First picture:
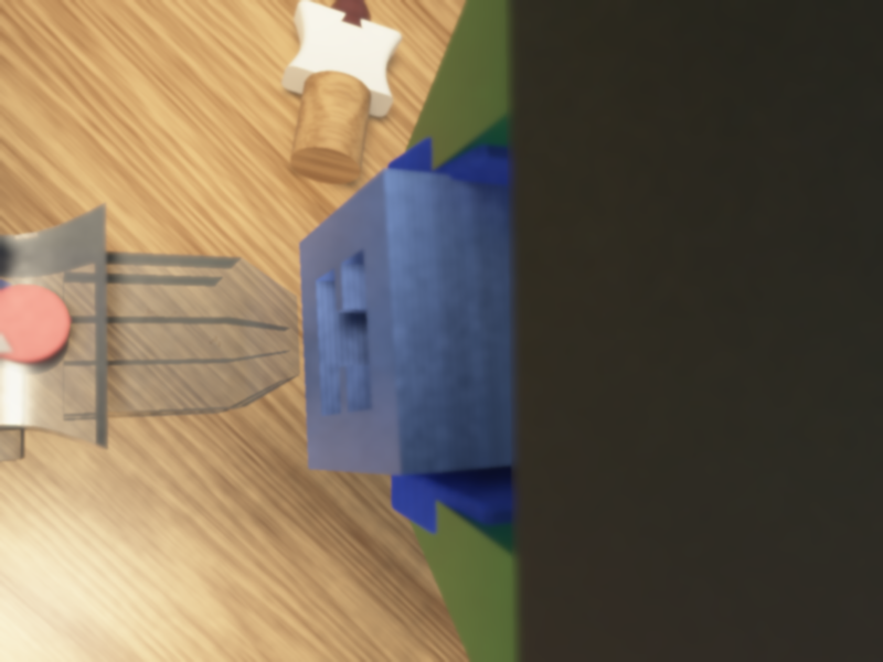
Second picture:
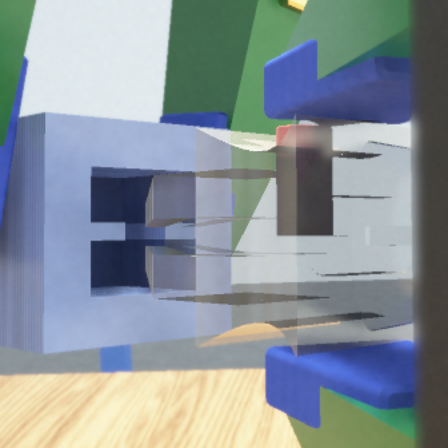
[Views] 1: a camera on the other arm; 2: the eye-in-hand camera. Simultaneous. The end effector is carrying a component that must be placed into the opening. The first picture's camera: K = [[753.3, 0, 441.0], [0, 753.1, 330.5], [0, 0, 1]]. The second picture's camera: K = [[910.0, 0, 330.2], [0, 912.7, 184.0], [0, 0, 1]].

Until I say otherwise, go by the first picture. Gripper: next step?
It's lined up and straight, so guide it straight in.
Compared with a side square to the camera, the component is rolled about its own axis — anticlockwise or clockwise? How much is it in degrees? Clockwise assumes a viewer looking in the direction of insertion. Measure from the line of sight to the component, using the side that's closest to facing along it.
7.5° anticlockwise
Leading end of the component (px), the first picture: [288, 340]
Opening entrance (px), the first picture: [341, 338]
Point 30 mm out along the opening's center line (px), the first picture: [13, 339]
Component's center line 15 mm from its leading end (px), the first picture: [130, 341]
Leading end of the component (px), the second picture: [172, 236]
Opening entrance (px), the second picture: [145, 231]
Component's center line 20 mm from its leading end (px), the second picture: [284, 235]
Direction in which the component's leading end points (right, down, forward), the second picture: [-0.72, 0.04, 0.70]
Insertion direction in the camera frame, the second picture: [-0.72, 0.04, 0.70]
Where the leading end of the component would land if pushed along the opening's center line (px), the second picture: [146, 236]
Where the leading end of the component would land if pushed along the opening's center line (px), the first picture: [339, 340]
